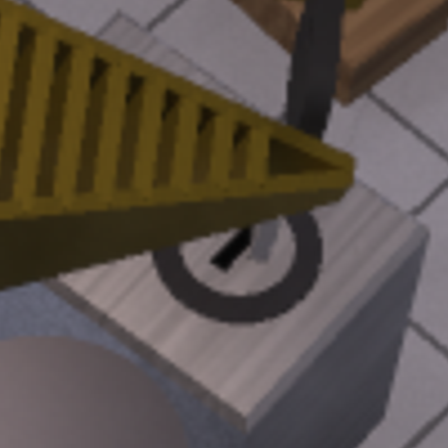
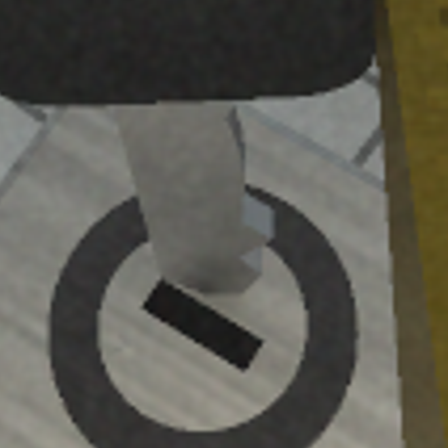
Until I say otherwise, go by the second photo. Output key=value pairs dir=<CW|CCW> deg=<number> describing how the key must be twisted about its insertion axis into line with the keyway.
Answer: dir=CW deg=32

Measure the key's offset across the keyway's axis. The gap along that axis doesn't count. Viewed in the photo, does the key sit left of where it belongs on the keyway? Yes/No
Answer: No

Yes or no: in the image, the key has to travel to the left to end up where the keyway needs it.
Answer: Yes

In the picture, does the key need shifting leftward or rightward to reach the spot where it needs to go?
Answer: It needs shifting leftward.

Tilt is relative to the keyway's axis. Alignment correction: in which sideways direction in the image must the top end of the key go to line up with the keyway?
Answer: Right

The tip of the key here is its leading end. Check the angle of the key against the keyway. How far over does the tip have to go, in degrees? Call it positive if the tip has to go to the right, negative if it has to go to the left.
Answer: -3°

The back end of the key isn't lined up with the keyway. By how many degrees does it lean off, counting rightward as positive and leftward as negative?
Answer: -3°

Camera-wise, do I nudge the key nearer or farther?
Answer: nearer

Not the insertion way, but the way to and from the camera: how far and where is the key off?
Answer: 2 mm too far from the camera

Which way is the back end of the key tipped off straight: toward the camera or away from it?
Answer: The back end is tipped away from the camera.

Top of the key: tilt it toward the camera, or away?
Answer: Toward
